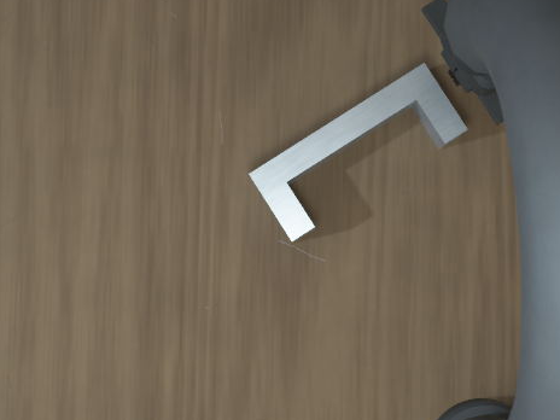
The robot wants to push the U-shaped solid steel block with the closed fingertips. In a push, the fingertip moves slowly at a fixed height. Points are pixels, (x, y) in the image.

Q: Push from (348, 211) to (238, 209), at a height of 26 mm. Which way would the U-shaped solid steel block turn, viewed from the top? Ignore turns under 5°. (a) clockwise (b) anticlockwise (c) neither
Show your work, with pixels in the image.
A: In the image, it goes mostly left.
The center of mass is at (350, 143).
The push's line passes below the center of mass.
Pushing left, below the center of mass, turns it clockwise.
Answer: a
